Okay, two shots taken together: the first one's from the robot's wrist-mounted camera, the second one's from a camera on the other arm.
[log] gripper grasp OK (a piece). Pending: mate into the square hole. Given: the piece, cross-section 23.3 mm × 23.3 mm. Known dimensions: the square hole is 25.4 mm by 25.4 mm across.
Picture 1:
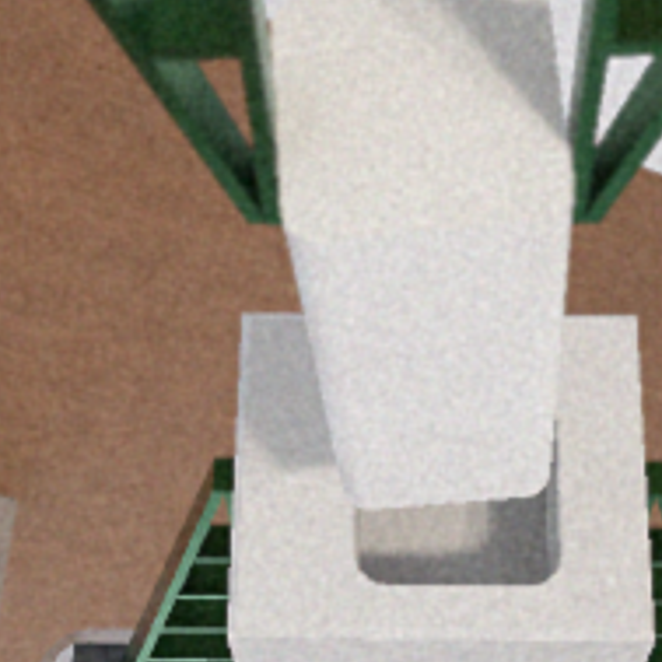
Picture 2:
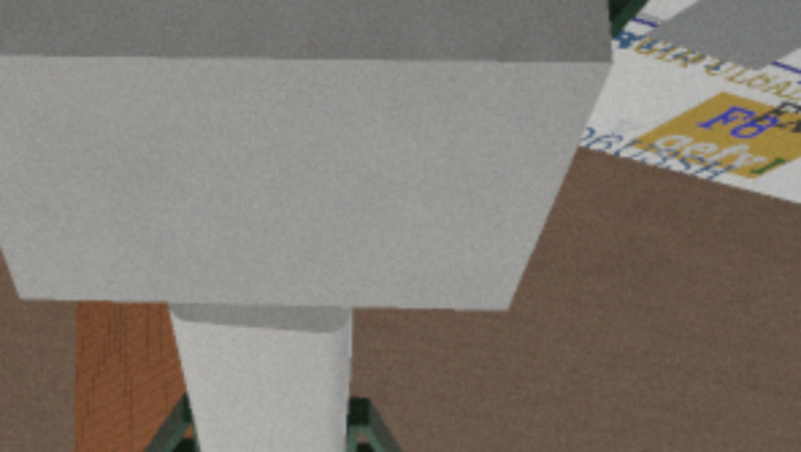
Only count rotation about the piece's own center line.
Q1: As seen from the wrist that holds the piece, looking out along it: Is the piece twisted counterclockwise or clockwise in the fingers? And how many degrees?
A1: 4.6° counterclockwise
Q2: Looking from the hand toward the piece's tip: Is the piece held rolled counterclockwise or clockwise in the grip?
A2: Counterclockwise
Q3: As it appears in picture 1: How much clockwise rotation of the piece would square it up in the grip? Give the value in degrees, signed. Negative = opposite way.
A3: 4.6
